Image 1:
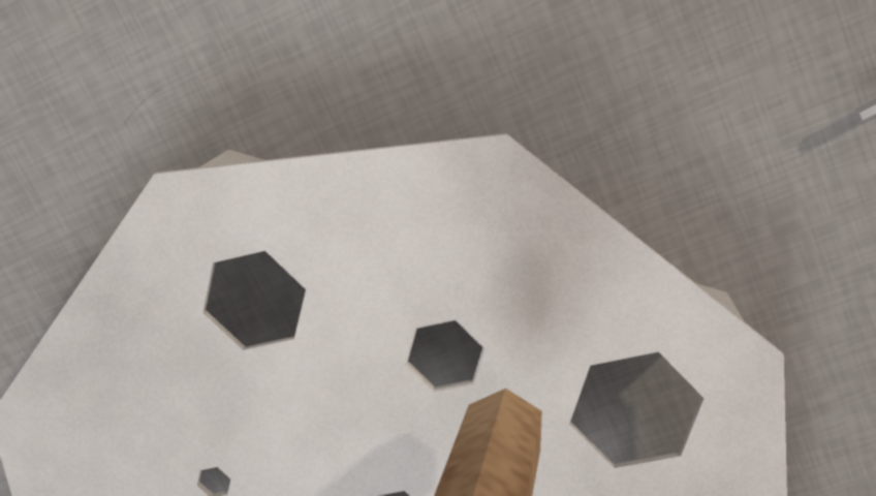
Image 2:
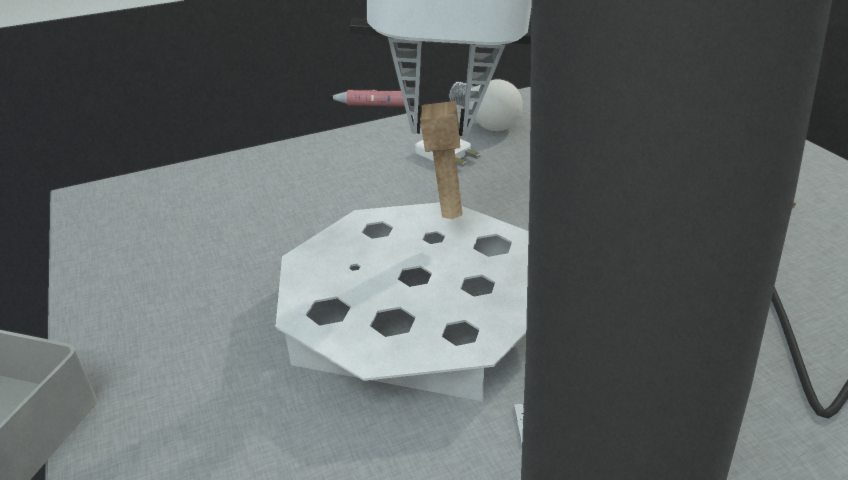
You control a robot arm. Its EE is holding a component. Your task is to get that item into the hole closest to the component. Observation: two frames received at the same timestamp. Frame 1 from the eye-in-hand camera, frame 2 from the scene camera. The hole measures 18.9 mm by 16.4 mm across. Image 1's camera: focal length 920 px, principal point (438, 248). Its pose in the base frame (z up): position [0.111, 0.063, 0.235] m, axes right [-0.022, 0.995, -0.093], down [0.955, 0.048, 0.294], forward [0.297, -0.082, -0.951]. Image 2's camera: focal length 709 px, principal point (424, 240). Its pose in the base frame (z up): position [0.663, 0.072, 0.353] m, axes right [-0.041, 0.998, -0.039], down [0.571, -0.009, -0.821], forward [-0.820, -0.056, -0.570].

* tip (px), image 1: (504, 427)
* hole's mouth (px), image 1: (444, 356)
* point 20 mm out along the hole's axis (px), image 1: (436, 393)
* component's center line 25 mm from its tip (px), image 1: (488, 485)
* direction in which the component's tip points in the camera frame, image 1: [0.19, -0.25, 0.95]
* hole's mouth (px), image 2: (433, 237)
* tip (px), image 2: (452, 213)
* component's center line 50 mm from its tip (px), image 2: (444, 154)
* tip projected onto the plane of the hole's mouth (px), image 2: (452, 240)
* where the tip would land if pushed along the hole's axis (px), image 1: (507, 376)

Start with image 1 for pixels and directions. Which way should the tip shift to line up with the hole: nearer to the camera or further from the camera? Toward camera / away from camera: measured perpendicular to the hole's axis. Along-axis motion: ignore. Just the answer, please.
nearer

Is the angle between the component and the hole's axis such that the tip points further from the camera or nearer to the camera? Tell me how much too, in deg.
further, 2 degrees

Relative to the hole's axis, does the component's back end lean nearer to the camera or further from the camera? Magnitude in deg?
nearer, 2 degrees

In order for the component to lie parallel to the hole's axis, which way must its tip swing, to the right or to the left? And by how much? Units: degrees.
left, 6 degrees

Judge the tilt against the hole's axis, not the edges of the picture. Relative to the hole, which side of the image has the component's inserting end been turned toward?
Right

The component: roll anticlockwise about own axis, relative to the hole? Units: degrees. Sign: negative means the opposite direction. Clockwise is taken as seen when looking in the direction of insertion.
15

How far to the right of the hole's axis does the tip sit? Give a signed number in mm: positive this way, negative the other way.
15.4

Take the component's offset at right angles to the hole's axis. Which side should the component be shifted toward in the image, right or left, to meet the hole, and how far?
Left, 15.4 mm
